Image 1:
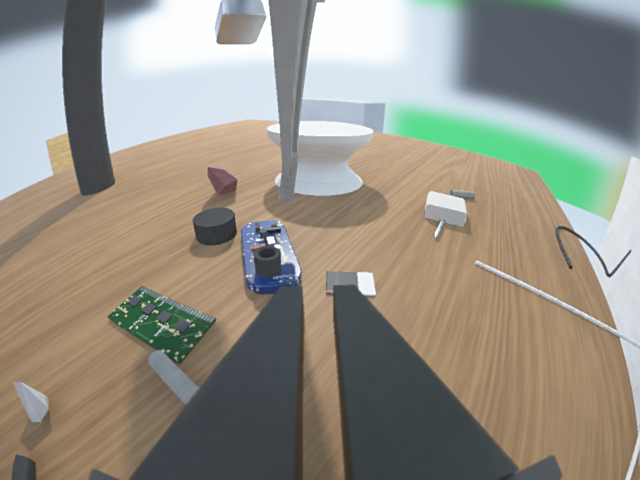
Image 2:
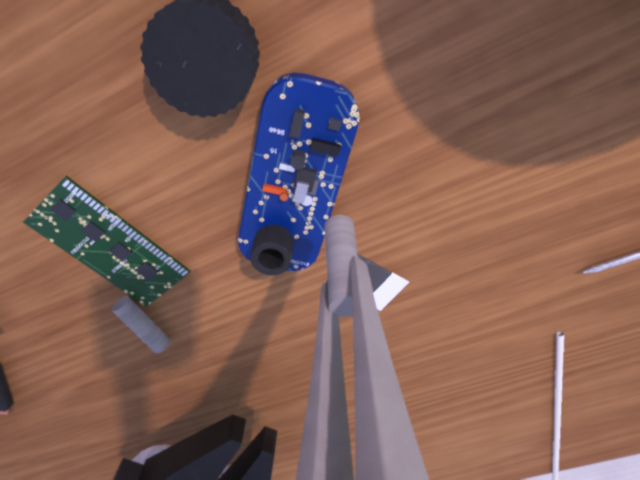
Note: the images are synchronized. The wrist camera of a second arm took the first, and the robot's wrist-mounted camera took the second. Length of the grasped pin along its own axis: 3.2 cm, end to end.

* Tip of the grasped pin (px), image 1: (286, 198)
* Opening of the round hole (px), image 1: (266, 252)
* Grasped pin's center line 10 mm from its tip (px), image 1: (287, 185)
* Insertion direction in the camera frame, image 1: [-0.03, 0.86, 0.51]
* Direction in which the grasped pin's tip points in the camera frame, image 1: [-0.16, 0.76, 0.62]
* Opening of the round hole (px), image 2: (270, 260)
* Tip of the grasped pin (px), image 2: (339, 225)
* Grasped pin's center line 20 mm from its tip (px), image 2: (343, 273)
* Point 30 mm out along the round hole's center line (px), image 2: (261, 314)
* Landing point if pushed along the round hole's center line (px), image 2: (338, 197)
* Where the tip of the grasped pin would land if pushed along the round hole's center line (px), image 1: (286, 222)
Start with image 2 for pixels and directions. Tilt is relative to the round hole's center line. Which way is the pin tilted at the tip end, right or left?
Left
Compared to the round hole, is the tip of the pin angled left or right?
Left.
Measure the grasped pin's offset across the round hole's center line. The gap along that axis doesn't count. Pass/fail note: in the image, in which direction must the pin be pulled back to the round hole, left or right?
Left
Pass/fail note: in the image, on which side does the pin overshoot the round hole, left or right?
Right
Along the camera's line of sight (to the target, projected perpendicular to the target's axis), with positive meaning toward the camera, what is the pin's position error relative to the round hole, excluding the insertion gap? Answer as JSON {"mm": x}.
{"mm": 30}
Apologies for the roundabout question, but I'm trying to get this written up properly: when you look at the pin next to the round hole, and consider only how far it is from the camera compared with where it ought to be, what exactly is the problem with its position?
It's too close to the camera
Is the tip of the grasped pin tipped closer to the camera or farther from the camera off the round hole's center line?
Closer
